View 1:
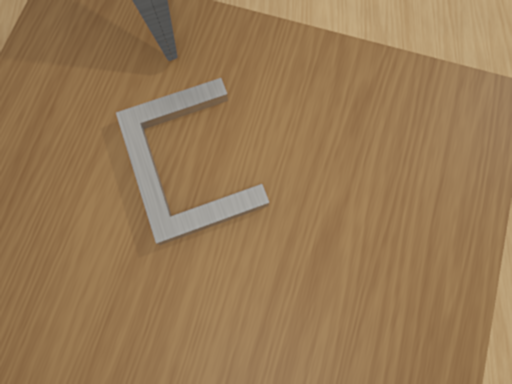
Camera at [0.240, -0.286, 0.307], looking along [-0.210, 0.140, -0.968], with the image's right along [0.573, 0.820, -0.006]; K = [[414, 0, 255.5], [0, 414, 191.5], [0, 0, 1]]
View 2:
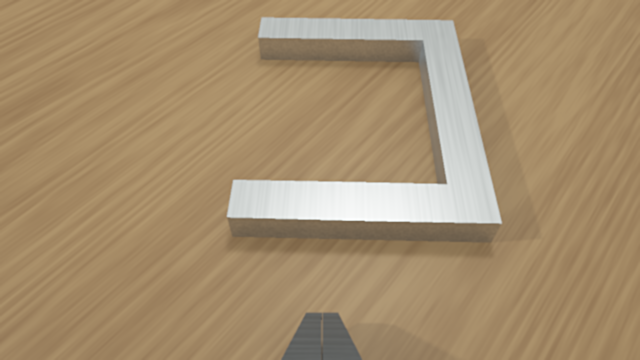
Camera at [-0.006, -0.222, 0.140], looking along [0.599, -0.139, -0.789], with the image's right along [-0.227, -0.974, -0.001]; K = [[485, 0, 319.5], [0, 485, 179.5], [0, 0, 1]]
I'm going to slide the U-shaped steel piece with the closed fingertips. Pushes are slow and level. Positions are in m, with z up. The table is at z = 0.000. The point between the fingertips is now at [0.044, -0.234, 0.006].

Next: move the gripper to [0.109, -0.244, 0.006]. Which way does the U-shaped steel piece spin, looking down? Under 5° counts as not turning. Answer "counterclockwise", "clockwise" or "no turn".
clockwise

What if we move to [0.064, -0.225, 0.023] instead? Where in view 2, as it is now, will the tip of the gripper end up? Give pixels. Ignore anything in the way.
[273, 242]
